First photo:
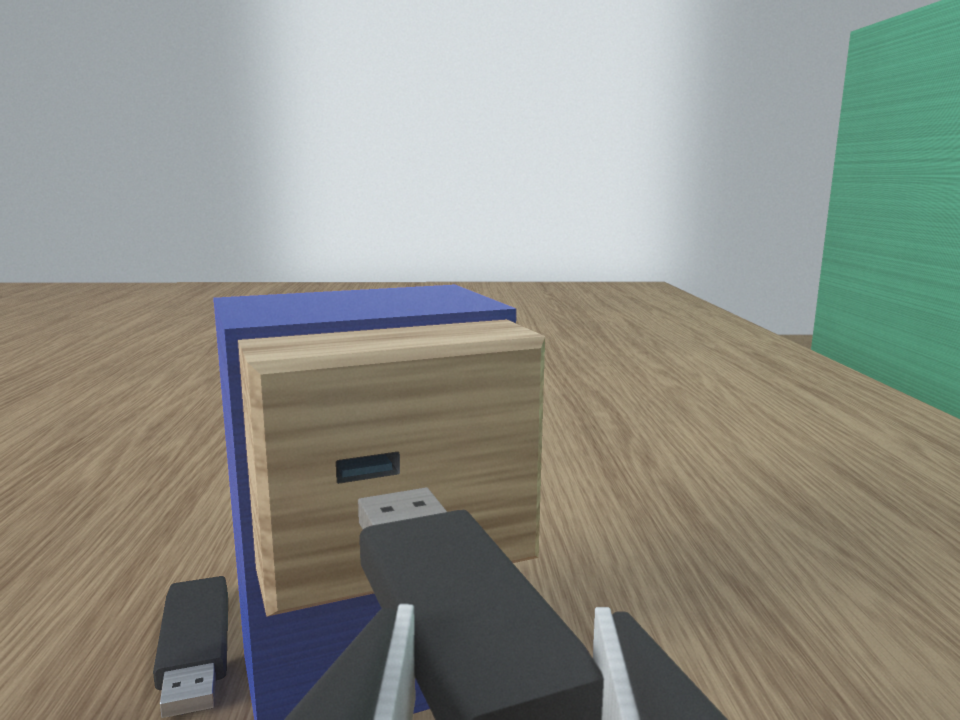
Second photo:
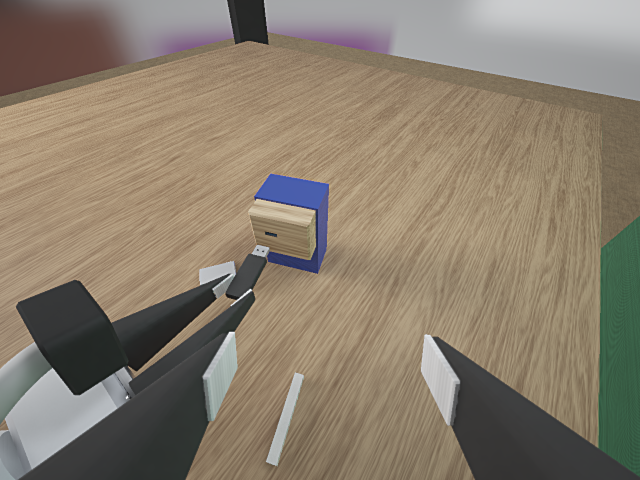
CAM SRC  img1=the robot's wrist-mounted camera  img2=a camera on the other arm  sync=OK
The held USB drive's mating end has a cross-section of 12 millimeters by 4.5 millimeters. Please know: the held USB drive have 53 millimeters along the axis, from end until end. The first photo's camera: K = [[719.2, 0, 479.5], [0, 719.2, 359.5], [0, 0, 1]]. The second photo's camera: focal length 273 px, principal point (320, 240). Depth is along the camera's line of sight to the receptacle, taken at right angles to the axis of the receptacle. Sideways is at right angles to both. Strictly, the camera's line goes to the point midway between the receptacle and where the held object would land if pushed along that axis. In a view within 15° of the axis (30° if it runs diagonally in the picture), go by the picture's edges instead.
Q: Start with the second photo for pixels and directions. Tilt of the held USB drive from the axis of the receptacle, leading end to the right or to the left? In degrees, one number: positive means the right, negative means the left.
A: 0
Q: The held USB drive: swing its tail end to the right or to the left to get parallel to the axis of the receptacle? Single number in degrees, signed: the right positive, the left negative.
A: 0
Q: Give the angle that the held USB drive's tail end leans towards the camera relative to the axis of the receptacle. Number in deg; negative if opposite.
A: 0
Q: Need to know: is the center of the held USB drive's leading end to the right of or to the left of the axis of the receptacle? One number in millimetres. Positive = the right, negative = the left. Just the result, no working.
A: 0
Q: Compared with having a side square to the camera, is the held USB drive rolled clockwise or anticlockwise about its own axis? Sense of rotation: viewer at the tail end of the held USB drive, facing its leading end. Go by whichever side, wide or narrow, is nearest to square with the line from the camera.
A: Anticlockwise
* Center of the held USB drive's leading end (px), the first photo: (393, 504)
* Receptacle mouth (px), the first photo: (368, 467)
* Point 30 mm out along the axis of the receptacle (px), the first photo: (417, 540)
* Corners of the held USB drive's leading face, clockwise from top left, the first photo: (357, 498), (427, 486), (428, 511), (358, 523)
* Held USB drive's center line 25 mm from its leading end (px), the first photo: (444, 581)
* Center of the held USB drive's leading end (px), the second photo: (263, 247)
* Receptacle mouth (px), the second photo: (271, 234)
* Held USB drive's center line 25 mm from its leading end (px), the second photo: (251, 269)
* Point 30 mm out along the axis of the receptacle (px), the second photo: (257, 258)
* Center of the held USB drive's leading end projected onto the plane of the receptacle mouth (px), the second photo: (271, 234)
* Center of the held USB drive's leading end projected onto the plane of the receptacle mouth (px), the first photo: (368, 467)
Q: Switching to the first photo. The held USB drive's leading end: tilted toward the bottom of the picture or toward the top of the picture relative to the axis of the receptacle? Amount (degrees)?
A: 0°
